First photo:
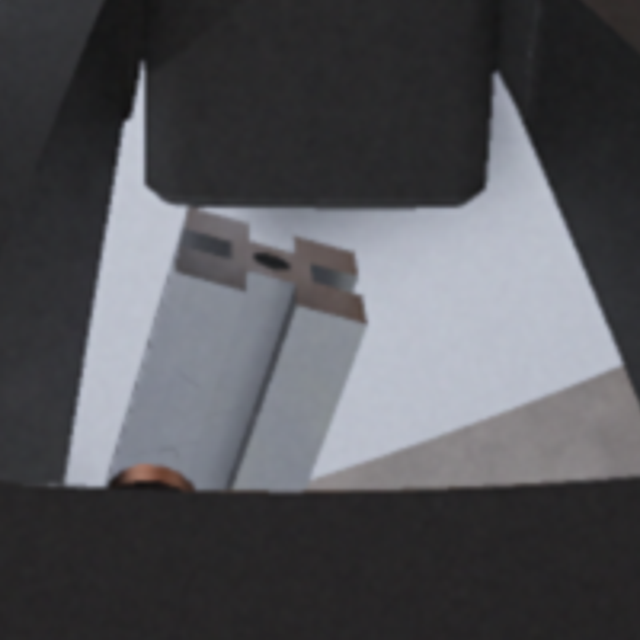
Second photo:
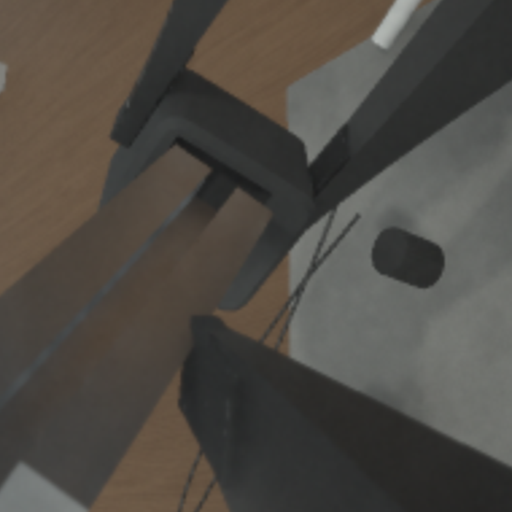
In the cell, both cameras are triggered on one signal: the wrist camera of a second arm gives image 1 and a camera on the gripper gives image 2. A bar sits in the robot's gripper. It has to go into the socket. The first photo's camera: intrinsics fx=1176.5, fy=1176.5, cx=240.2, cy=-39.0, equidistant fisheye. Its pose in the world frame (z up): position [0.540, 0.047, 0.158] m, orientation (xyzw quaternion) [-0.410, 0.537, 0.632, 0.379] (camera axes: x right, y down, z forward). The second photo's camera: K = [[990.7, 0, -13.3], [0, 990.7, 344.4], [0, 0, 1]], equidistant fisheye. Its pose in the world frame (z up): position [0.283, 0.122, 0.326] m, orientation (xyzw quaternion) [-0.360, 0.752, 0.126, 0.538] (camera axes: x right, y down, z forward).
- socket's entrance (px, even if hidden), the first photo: (281, 170)
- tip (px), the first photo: (271, 261)
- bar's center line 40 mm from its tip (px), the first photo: (203, 464)
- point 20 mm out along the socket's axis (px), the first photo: (277, 284)
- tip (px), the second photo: (194, 224)
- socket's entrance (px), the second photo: (195, 207)
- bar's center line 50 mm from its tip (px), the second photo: (136, 293)
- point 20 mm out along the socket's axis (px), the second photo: (192, 241)
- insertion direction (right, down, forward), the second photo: [0.21, -0.56, 0.80]
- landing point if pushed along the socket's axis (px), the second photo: (196, 198)
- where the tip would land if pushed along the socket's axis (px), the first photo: (274, 174)

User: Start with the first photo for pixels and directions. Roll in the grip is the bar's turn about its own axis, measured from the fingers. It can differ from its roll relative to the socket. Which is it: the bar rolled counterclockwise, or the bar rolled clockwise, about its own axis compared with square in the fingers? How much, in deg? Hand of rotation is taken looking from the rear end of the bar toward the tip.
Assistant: clockwise, 26°

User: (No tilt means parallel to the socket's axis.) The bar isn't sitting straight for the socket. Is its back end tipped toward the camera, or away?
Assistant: Toward

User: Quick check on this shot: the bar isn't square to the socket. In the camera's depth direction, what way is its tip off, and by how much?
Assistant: Away from the camera, 2°

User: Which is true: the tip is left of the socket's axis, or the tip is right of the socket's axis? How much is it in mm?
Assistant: left, 1.1 mm

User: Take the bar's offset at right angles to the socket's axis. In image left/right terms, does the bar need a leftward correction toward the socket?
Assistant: No

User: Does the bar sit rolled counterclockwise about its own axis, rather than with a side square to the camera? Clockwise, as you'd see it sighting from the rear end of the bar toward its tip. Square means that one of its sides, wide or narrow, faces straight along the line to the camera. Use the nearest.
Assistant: no

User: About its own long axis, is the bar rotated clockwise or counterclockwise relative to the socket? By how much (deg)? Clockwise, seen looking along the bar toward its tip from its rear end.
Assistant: counterclockwise, 2°

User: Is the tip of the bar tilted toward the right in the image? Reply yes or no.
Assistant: yes
